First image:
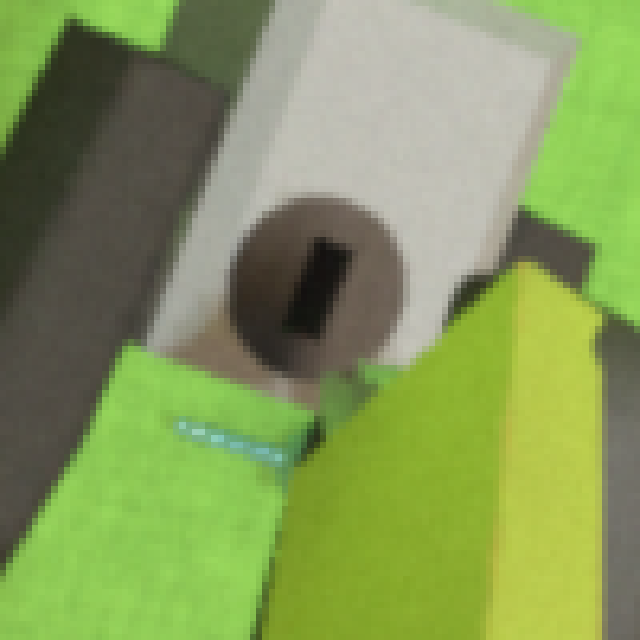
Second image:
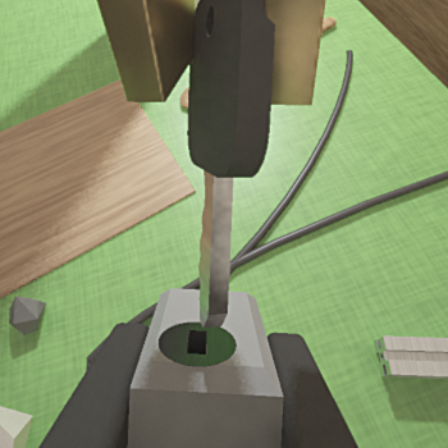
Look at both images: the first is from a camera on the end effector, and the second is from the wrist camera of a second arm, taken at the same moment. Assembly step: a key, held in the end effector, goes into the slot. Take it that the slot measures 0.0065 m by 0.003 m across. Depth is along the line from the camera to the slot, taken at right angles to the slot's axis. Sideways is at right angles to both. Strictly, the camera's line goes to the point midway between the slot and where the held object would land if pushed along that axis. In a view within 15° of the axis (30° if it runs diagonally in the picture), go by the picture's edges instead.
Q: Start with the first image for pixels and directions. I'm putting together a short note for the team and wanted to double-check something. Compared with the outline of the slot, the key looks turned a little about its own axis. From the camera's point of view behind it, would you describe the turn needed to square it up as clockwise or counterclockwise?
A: Clockwise
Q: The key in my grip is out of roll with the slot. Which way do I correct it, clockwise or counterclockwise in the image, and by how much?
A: Clockwise, by 16°.
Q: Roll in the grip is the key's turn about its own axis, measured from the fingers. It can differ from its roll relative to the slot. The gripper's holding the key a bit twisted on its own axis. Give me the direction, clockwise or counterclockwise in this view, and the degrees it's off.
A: Counterclockwise, 29°
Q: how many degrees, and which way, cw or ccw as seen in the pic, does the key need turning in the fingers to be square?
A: 29° cw
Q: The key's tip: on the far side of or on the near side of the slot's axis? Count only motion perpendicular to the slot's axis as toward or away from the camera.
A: Far side
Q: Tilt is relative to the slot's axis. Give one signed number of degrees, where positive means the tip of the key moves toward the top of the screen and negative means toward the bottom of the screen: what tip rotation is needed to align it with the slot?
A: -2
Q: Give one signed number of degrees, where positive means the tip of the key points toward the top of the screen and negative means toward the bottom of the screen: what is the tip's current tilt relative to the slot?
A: 2
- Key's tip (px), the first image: [341, 390]
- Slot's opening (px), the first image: [317, 289]
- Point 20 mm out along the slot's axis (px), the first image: [419, 337]
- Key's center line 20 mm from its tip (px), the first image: [441, 462]
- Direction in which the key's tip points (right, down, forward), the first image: [-0.36, -0.23, 0.91]
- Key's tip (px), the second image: [210, 323]
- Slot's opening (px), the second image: [197, 342]
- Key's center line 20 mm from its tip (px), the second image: [216, 183]
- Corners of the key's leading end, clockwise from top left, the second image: [199, 320], [218, 318], [222, 326], [203, 328]
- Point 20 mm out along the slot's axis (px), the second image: [202, 215]
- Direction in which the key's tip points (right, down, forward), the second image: [-0.04, 1.00, 0.05]
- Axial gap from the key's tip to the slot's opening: 6 mm
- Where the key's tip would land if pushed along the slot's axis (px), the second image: [209, 363]
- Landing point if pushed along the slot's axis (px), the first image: [313, 374]
